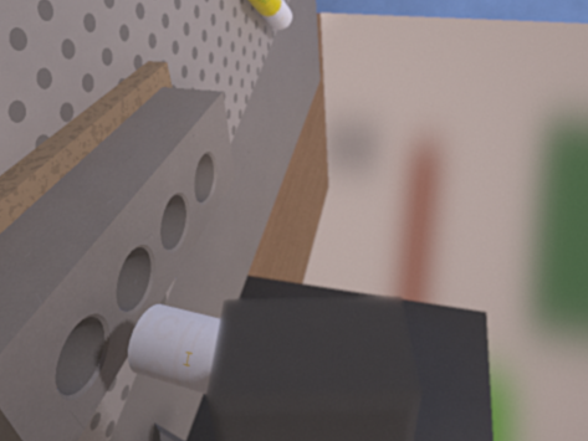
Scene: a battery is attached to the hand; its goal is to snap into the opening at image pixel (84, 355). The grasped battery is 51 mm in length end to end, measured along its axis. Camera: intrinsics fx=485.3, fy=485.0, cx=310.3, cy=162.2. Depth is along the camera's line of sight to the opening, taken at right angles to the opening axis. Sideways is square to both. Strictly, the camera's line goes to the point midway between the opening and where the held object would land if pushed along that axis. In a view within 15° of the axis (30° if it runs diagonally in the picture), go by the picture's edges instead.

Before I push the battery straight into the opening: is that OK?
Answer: No. Swing the battery's back end 4° toward the top of the picture and 5° further from the camera, pivoting on its tip. Shift the battery 5.7 mm toward the bottom of the picture and 5.3 mm nearer to the camera. Then slide it straight in.
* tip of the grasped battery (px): (148, 337)
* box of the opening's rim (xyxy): [58, 317, 107, 396]
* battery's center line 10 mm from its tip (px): (189, 348)
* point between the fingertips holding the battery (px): (315, 356)
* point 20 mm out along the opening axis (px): (175, 374)
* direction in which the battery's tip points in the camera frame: [-0.95, -0.12, 0.29]
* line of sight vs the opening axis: 59°
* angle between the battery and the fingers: 71°
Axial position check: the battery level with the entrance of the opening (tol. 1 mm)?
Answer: no
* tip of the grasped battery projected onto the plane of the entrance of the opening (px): (107, 330)
